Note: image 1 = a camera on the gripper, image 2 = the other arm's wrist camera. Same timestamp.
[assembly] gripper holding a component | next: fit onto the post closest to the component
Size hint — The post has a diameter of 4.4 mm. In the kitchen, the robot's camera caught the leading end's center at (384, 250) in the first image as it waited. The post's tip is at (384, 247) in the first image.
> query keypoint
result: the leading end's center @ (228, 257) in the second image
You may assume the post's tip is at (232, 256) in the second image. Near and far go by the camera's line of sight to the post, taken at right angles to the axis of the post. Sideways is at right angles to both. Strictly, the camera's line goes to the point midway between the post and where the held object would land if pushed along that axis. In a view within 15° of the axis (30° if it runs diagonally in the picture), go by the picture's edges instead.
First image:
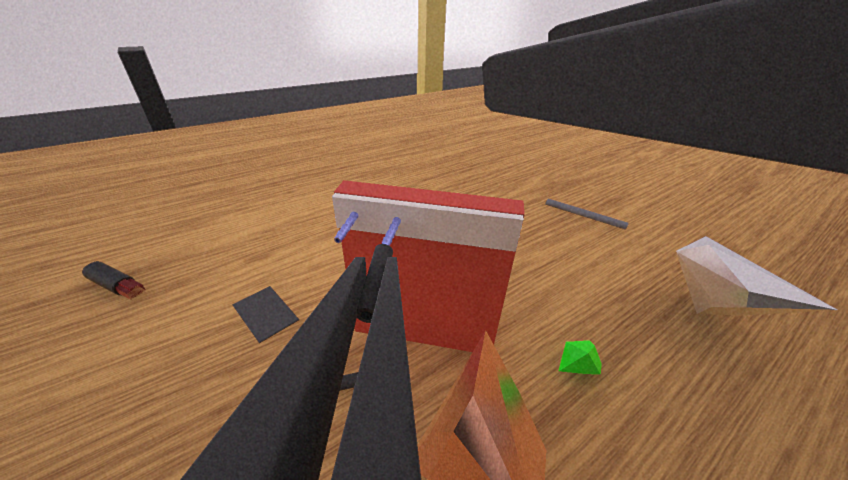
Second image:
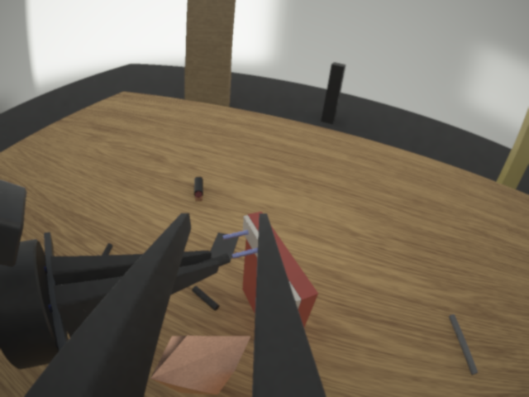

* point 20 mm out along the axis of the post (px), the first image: (371, 275)
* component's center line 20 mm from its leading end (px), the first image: (375, 282)
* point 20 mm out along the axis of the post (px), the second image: (208, 262)
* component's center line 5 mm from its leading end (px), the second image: (222, 259)
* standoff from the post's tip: 4.1 mm
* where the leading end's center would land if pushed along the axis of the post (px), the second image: (232, 256)
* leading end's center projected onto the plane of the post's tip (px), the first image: (386, 245)
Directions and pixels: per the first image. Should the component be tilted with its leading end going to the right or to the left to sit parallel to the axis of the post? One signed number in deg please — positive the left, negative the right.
-7
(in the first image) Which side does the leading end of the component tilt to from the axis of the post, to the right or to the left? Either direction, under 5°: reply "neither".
left
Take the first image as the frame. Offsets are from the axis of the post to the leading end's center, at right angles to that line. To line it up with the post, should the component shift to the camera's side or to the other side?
the other side
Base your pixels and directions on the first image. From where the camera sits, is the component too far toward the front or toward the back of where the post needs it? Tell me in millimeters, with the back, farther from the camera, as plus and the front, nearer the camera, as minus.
-1.5 mm
